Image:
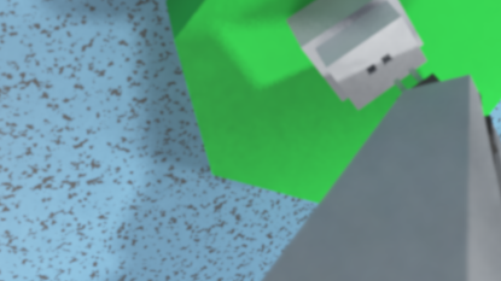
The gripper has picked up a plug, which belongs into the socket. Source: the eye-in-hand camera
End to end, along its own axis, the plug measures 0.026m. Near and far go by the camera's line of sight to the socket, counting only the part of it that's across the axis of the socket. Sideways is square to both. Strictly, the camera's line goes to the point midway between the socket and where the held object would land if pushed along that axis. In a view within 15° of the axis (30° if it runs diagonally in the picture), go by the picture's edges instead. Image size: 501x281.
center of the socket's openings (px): [379, 64]
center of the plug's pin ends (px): [403, 75]
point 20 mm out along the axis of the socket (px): [424, 125]
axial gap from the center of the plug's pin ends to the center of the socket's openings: 6.8 mm
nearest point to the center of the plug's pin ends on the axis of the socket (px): [393, 82]
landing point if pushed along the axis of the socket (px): [389, 57]

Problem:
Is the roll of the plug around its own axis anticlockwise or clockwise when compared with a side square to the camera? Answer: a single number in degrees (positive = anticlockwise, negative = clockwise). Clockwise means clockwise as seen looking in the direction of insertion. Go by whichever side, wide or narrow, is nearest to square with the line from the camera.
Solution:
-8

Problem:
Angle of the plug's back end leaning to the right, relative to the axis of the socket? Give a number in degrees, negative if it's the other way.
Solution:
2

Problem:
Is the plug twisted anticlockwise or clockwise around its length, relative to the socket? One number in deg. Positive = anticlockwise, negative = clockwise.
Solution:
-2

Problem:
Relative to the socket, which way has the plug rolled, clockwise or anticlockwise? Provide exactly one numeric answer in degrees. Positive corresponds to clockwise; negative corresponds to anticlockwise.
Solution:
2

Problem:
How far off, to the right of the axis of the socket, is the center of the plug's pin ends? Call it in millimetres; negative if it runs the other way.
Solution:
2.4

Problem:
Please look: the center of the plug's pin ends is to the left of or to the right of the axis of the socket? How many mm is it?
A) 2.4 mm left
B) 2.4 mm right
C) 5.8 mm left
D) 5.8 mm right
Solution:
B
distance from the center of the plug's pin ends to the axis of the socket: 2.4 mm
